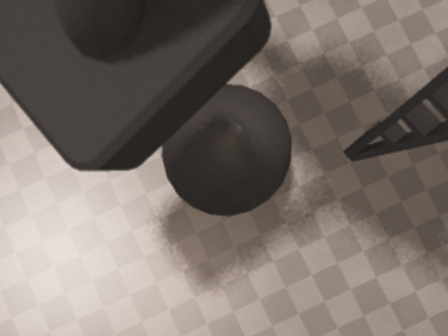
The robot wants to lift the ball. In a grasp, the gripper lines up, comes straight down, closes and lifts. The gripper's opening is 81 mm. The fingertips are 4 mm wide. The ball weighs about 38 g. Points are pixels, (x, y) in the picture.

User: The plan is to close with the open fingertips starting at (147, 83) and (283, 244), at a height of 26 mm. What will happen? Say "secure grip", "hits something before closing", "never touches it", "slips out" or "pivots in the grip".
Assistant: secure grip
